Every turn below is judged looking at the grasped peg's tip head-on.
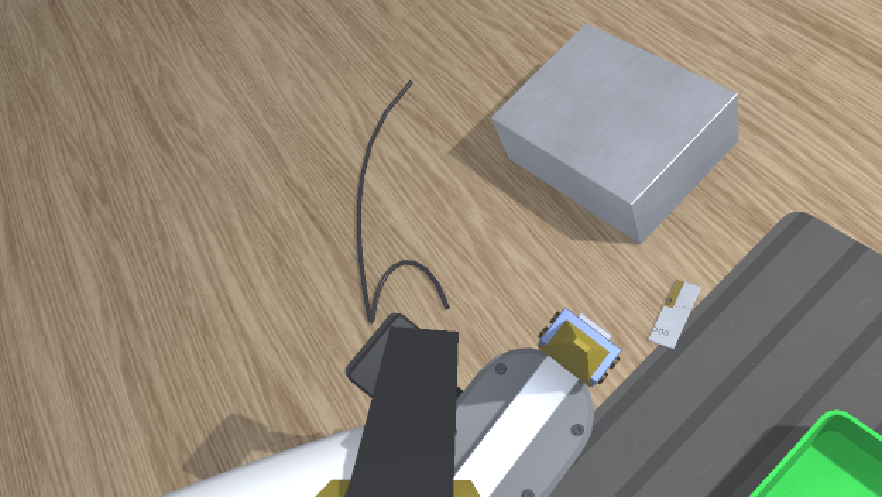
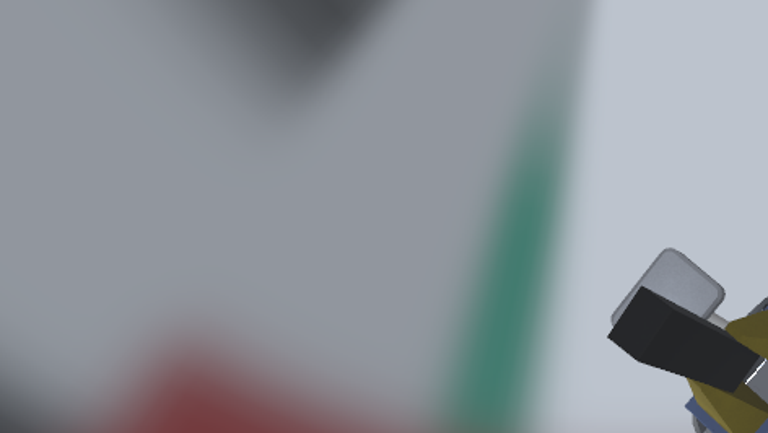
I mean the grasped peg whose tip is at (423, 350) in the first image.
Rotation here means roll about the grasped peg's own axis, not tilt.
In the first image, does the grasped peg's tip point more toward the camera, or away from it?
Away
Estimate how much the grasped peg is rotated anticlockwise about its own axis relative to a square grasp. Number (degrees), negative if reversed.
5
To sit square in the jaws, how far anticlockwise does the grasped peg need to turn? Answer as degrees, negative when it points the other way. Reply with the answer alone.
-5
